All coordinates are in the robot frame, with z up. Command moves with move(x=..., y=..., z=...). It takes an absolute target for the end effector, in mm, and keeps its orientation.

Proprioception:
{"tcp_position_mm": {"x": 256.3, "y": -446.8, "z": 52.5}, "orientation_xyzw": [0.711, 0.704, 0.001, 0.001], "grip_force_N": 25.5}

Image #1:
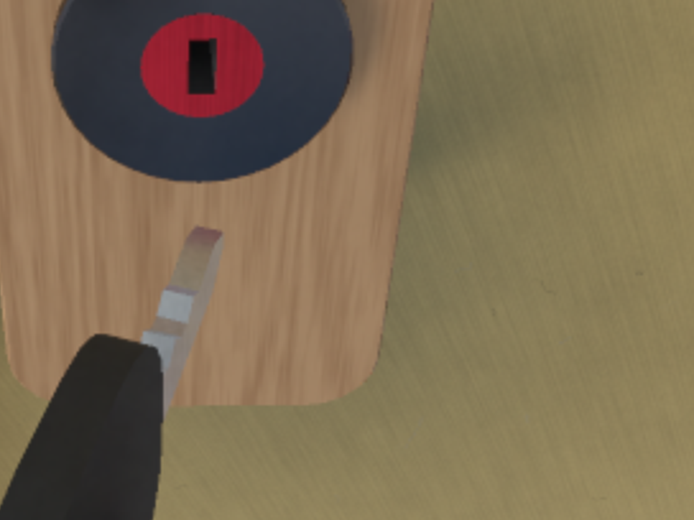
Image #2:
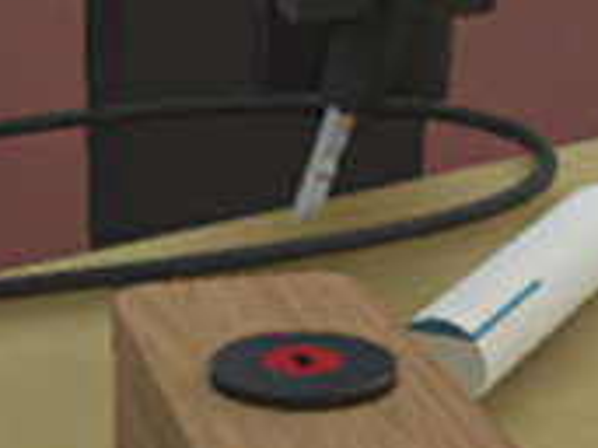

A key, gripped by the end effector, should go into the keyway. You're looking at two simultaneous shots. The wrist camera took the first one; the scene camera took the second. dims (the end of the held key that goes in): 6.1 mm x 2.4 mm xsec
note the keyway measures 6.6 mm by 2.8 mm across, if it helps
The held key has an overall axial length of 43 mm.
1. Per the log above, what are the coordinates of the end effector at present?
{"x": 256.3, "y": -446.8, "z": 52.5}

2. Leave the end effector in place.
move(x=256.3, y=-446.8, z=52.5)

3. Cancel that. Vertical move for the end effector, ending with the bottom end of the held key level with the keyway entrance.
move(x=256.3, y=-446.8, z=31.2)
